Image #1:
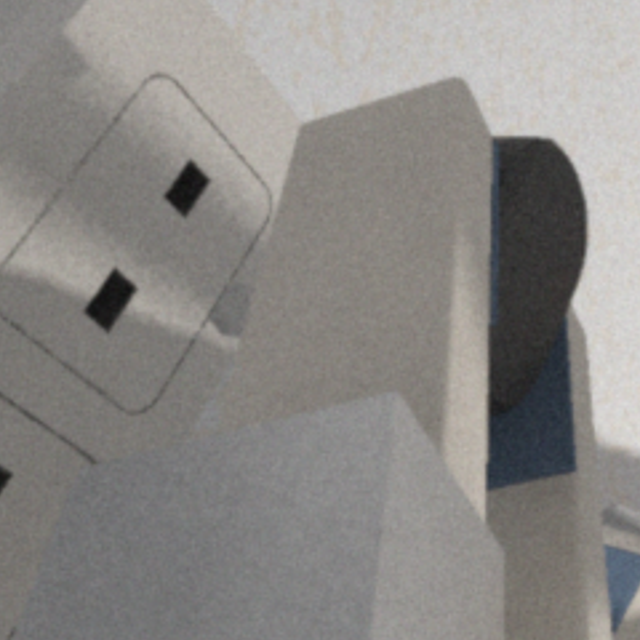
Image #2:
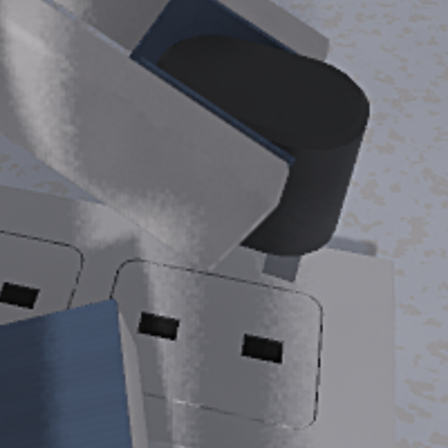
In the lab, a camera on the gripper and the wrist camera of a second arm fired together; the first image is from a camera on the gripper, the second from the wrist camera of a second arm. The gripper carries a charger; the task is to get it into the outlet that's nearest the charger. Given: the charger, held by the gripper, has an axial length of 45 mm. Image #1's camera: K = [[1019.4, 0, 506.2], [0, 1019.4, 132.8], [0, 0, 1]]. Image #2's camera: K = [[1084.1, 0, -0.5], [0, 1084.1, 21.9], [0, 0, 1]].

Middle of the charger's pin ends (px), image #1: [266, 250]
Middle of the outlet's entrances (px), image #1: [151, 242]
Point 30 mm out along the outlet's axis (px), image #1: [288, 256]
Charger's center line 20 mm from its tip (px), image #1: [377, 259]
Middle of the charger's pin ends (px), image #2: [224, 254]
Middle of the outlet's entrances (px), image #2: [210, 337]
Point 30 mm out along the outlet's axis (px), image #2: [224, 235]
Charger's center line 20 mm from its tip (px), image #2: [240, 183]
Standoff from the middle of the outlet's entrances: 25.1 mm
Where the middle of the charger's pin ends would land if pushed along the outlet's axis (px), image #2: [212, 338]
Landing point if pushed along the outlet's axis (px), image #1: [153, 239]
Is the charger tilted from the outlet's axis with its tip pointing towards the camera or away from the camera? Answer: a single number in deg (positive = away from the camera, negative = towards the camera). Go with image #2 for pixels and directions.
2
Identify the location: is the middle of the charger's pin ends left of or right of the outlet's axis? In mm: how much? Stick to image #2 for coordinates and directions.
0.6 mm right
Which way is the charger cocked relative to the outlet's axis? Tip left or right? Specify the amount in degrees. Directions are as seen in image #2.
3° left
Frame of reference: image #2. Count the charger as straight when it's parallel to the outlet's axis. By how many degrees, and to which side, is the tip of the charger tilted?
3° to the left
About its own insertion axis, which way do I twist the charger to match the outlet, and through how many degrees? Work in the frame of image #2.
Counterclockwise, through 7 degrees.
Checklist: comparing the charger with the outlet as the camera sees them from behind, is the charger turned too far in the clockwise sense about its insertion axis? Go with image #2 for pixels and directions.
Yes
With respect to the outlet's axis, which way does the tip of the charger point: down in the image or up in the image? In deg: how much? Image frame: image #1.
1° down
